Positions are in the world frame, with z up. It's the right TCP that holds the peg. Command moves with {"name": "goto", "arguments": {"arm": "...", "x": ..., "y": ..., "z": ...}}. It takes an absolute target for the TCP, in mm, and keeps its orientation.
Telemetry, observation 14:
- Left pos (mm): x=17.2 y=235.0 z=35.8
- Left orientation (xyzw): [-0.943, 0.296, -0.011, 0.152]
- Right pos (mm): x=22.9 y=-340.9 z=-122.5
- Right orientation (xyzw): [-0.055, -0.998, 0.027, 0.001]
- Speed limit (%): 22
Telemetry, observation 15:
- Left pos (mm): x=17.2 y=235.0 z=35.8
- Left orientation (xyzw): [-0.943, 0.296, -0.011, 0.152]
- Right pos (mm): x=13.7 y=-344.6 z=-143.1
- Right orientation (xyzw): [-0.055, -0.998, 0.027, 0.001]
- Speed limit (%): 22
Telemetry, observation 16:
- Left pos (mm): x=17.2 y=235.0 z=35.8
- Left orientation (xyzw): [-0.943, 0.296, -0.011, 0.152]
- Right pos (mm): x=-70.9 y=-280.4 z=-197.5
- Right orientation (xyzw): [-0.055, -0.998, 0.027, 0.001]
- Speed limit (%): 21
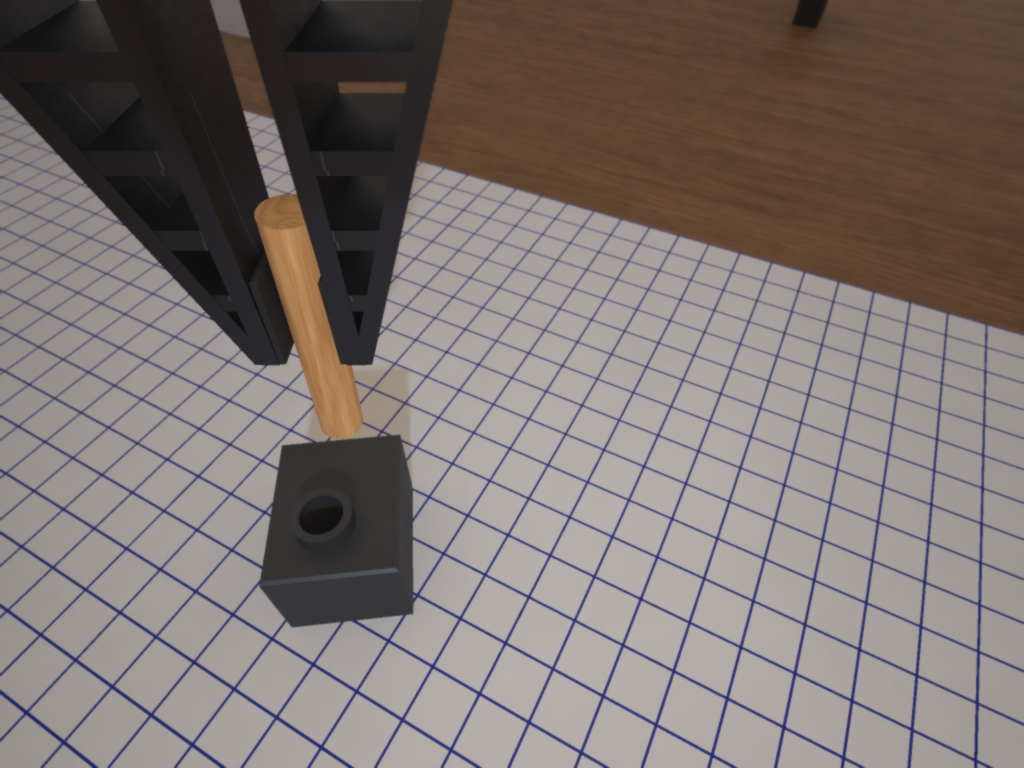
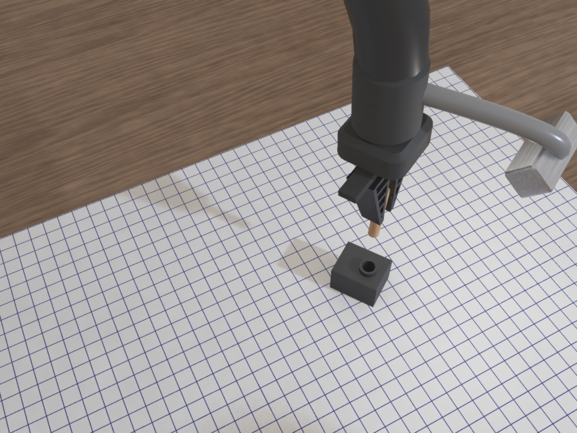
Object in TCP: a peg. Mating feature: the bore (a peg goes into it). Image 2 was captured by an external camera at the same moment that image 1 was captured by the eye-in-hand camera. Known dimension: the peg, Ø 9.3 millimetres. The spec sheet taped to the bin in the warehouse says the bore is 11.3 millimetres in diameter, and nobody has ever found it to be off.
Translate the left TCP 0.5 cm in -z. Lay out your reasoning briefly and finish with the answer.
Now at x=17.2 y=235.0 z=35.8
Move by x=0.0 y=0.0 z=-5.0
x: 17.2 + 0.0 = 17.2
y: 235.0 + 0.0 = 235.0
z: 35.8 - 5.0 = 30.8
Final answer: {"name": "goto", "arguments": {"arm": "left", "x": 17.2, "y": 235.0, "z": 30.8}}

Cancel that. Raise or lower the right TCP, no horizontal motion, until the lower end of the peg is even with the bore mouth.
{"name": "goto", "arguments": {"arm": "right", "x": -70.9, "y": -280.4, "z": -230.0}}

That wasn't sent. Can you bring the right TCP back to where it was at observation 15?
{"name": "goto", "arguments": {"arm": "right", "x": 13.7, "y": -344.6, "z": -143.1}}

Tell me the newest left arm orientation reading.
[-0.943, 0.296, -0.011, 0.152]
